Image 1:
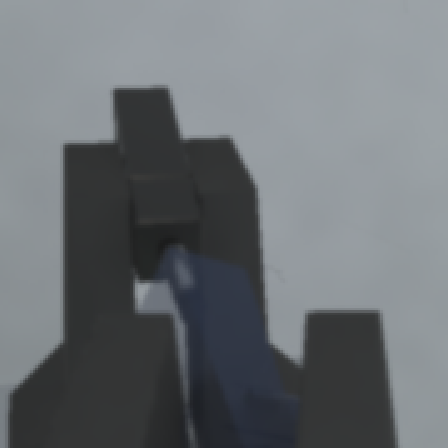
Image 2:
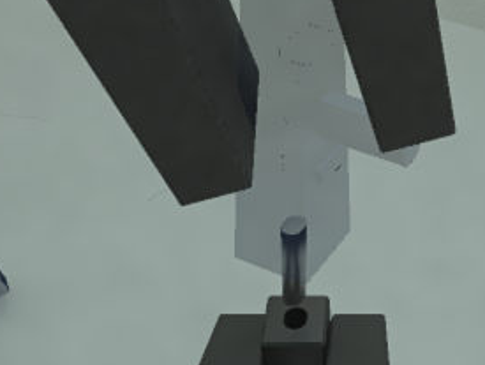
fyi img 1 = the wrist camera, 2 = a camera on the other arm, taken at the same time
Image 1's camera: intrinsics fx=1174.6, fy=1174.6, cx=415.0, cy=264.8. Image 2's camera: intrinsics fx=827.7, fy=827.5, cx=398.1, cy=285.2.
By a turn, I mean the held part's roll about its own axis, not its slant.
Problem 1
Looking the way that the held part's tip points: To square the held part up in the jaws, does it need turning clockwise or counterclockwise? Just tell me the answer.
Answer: counterclockwise
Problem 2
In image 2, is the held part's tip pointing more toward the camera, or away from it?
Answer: away
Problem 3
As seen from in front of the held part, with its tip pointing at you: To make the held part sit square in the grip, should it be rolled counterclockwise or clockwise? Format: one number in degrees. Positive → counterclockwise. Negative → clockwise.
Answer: -31
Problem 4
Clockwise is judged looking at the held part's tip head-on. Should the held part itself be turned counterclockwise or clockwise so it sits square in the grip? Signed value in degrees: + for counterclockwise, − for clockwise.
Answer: -31
